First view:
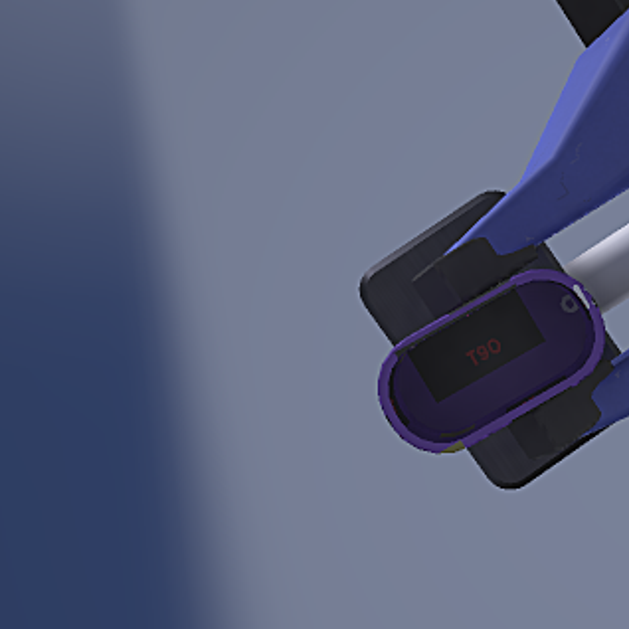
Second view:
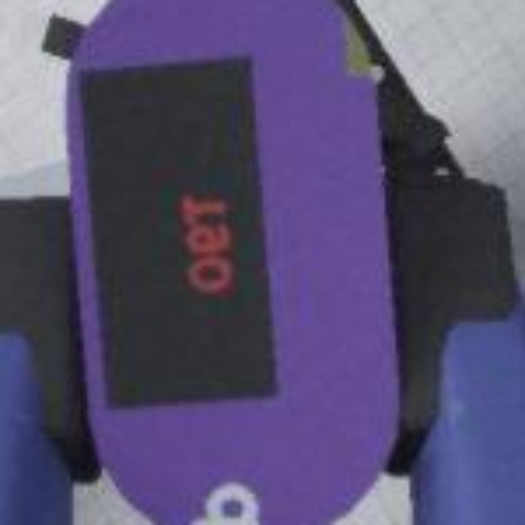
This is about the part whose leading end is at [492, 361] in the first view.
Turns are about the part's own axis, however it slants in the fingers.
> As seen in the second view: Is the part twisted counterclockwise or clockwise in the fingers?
Counterclockwise

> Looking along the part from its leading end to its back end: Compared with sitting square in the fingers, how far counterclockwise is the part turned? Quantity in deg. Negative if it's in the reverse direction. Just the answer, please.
-3.1

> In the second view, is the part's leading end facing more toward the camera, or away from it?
Away

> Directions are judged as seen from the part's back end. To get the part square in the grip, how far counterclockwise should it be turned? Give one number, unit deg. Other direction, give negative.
-3.1

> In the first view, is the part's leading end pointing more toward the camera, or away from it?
Toward

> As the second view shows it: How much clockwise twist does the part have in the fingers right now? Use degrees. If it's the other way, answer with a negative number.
-3.1
